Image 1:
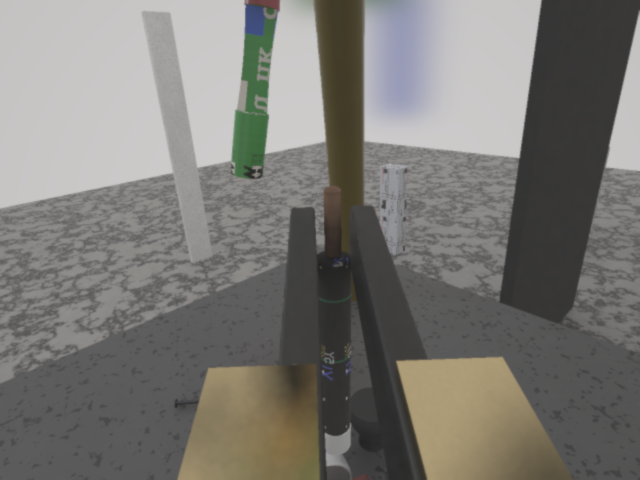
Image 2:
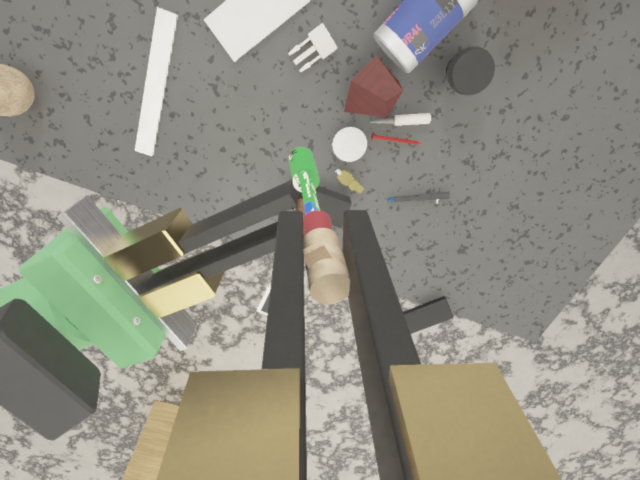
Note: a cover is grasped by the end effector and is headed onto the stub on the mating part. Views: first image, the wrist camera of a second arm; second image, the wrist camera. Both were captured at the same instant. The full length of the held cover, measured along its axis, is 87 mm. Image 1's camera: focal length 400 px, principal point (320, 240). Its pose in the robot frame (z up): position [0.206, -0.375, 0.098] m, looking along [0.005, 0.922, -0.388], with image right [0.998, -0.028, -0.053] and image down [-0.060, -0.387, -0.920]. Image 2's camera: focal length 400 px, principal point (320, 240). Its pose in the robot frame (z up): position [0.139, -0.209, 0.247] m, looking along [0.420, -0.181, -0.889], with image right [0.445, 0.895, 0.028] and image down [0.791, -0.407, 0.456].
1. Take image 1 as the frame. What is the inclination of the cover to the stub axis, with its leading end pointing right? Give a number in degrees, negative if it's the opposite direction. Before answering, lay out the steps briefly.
Leading end at (246, 175)
50 mm back along its center line: (261, 16)
If it were straight, that would be at (231, 14)
The difference has a component of 29.9 px right
At about 3.29 px/mm, that's 29.9 / 3.29 = 9.1 mm
Its back end leans asin(9.1 / 50) = 10° that way, so its leading end points left
Answer: -10
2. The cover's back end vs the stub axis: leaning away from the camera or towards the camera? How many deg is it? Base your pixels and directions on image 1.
0°
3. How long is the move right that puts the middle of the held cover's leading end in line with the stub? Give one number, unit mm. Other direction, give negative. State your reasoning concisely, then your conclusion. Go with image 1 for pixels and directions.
Leading end at (246, 175), stub at (332, 187)
Gap along the axis ≈ 1.1 mm
Pushed straight on, it lands at (246, 178)
Its miss has a component of 84.6 px left
Scale that way ≈ 2.97 px/mm
Offset = 84.6 / 2.97 = 28.5 mm
Answer: +28.5
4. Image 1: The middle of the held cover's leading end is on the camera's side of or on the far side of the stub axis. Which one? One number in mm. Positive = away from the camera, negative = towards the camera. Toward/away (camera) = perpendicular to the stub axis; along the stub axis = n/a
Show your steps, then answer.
Image 1: leading end at (246, 175), stub at (332, 187)
Image 2: leading end at (301, 158), stub at (300, 222)
Let g be the gap along the axis, d the offset away from image 1's camera, and s the offset to the right in image 1
s ≈ -28.5 mm
In image 1 it looks 4.8 mm out along the axis: 0.96 g + 0.26 d + 0.03 s = 4.8
In image 2 it looks 0.2 mm across the axis (right is positive): 0.86 d + 0.52 s = 0.2
Solving: g = 1.2 mm, d = 17.5 mm
Answer: +17.5
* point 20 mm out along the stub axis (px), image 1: (331, 122)
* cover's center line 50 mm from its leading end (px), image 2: (315, 219)
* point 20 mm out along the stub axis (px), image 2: (300, 241)
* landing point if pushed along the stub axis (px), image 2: (301, 157)
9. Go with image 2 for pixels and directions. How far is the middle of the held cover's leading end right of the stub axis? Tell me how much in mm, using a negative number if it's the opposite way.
+0.2
